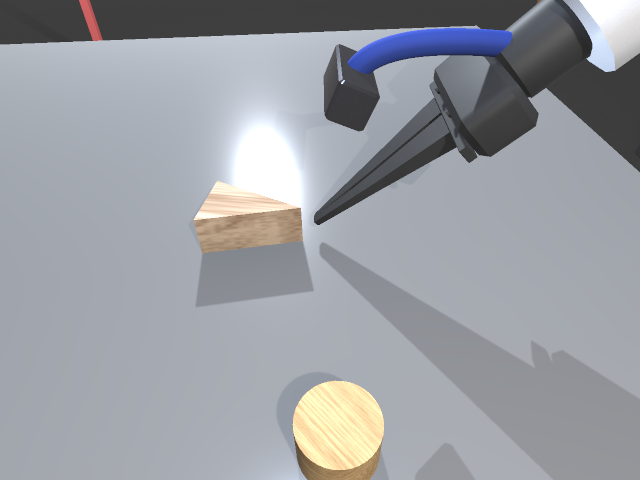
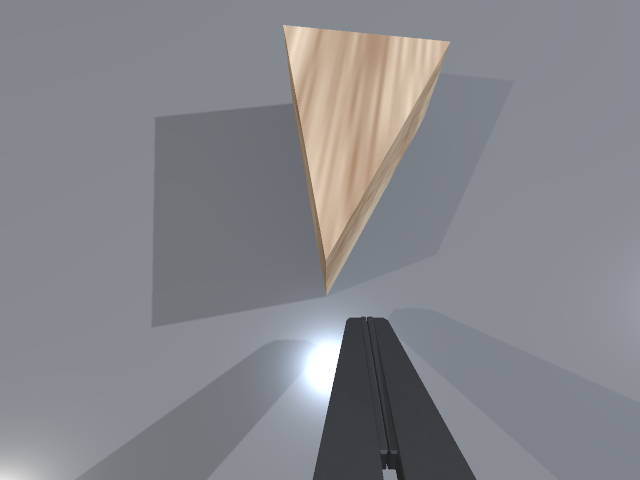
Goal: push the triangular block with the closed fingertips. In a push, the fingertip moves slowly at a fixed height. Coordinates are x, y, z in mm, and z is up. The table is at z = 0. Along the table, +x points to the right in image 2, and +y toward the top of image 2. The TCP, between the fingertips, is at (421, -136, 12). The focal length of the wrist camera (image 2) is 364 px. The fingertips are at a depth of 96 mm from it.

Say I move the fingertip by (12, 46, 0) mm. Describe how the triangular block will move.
It slides along with almost no turn.

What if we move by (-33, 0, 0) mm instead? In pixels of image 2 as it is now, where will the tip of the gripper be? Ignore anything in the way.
(239, 323)

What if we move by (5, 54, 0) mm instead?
(374, 151)
